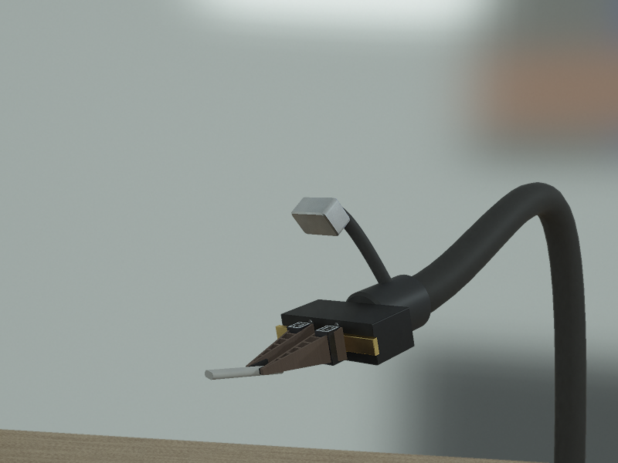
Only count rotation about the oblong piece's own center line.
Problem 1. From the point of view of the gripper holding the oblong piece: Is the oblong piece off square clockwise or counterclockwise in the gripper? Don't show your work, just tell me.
counterclockwise
